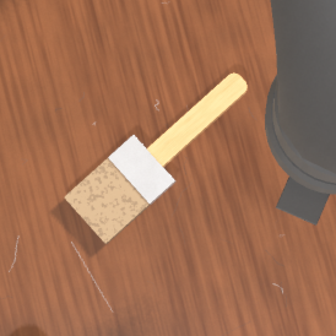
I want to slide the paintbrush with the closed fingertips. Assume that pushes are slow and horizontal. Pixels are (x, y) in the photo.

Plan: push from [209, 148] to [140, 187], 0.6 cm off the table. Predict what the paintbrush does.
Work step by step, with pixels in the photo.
In the photo, it goes mostly left.
The center of mass is at [149, 163].
The push's line passes below the center of mass.
Pushing left, below the center of mass, turns it clockwise.
Answer: It slides, and turns clockwise by about 10° (seen from above).
